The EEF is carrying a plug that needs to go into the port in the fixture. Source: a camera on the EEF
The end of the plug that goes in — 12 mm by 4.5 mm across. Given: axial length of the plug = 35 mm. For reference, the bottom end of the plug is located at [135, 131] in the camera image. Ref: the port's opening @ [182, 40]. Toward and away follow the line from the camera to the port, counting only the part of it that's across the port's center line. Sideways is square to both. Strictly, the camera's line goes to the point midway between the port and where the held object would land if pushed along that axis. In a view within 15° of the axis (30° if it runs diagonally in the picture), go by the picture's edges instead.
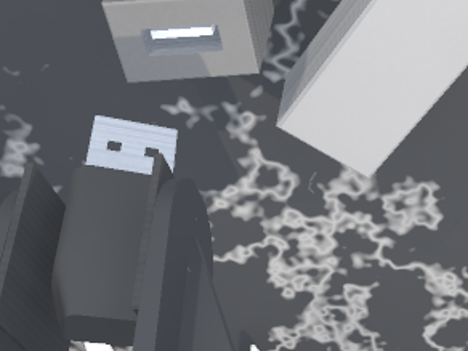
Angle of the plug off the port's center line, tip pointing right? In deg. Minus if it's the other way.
-10
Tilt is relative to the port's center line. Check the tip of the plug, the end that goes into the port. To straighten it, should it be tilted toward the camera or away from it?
Away from it
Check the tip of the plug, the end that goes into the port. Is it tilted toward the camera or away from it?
Toward the camera
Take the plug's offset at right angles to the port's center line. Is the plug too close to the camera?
No.
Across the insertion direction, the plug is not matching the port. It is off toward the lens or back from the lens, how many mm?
Back from the lens, 10.6 mm.
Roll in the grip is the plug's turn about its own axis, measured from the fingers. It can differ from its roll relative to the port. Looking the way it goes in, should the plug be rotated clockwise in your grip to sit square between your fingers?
No
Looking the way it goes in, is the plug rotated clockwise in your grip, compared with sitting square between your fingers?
Yes
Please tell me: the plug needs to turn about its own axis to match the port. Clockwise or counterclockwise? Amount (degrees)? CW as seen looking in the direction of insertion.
24° counterclockwise
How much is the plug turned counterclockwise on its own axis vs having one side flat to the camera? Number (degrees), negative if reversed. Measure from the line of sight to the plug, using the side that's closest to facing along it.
-1
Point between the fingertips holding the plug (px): [120, 198]
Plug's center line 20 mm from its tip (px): [119, 236]
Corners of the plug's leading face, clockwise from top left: [95, 113], [178, 128], [173, 147], [92, 133]
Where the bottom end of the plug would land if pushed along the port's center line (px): [153, 88]
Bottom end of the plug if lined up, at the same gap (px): [165, 81]
